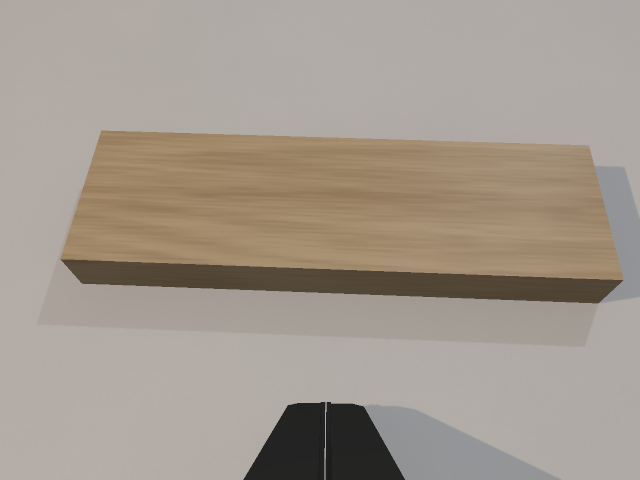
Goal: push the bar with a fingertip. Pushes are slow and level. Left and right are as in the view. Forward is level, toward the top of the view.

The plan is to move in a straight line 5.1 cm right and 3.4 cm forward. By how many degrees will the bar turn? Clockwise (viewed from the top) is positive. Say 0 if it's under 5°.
-7

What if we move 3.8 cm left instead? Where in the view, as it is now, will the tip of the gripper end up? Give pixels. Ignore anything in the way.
(132, 408)

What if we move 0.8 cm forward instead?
(325, 369)
